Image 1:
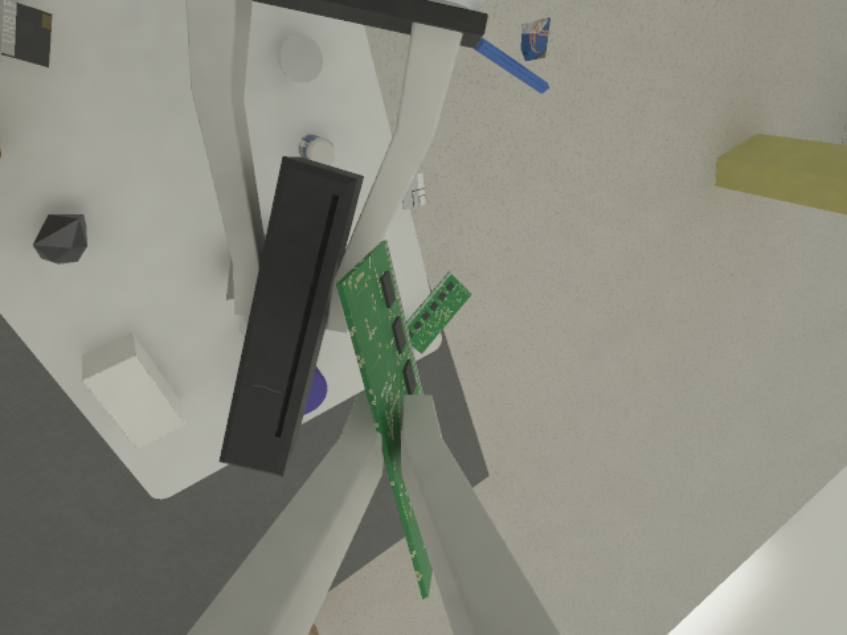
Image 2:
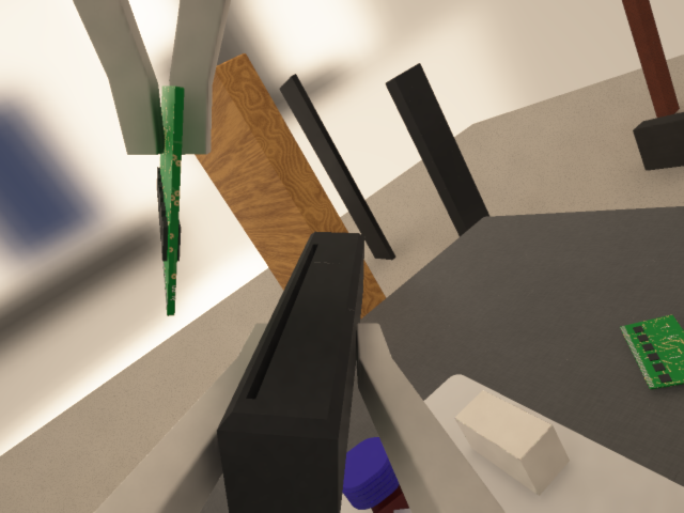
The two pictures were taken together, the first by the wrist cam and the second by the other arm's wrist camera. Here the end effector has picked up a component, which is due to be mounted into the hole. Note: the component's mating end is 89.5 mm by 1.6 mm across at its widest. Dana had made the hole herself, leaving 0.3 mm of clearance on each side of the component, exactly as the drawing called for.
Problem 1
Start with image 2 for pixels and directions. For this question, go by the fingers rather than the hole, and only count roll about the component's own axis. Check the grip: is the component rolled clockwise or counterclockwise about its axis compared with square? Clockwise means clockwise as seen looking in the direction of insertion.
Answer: Counterclockwise

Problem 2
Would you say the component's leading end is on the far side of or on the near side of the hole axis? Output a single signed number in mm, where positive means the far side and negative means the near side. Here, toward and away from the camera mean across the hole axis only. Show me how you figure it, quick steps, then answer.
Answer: Image 2: leading end at (164, 248), hole at (293, 296)
Image 1: leading end at (416, 373), hole at (304, 324)
Let g be the gap along the axis, d the offset away from image 2's camera, and s the offset to the right in image 2
s ≈ -36.6 mm
In image 2 it looks 17.2 mm out along the axis: 0.88 g + 0.47 d + 0.08 s = 17.2
In image 1 it looks 38.8 mm across the axis (right is positive): 0.62 d - 0.78 s = 38.8
Solving: g = 14.0 mm, d = 16.5 mm
So: 16.5

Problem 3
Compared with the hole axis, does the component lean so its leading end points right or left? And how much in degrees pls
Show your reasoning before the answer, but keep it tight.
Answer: Leading end at (164, 248)
30 mm back along its center line: (167, 148)
If it were straight, that would be at (146, 148)
The difference has a component of 19.9 px right
At about 3.81 px/mm, that's 19.9 / 3.81 = 5.2 mm
Its tail end leans asin(5.2 / 30) = 10° that way, so its leading end points left
So: Left, 10°

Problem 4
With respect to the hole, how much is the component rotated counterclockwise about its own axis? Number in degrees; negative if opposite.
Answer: 28

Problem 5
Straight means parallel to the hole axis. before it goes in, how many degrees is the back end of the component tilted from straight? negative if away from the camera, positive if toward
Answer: -2°

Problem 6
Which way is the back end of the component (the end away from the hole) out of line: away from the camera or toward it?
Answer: Away from the camera

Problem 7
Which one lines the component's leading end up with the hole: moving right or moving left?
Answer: Right

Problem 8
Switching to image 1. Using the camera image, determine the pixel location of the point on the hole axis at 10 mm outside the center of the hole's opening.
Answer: (298, 334)

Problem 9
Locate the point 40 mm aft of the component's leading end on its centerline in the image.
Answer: (392, 443)

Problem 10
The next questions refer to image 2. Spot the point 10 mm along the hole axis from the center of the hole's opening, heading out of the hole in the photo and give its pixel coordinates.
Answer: (292, 267)

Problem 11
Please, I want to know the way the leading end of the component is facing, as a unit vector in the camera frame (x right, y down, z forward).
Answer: [-0.16, 0.94, 0.31]

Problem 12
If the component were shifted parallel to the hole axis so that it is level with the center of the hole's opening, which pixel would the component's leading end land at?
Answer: (171, 288)

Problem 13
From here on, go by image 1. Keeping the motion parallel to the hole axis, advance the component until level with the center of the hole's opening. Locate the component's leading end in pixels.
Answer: (415, 358)

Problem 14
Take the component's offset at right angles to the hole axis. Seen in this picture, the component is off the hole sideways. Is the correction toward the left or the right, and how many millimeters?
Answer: Toward the left, 40.0 mm
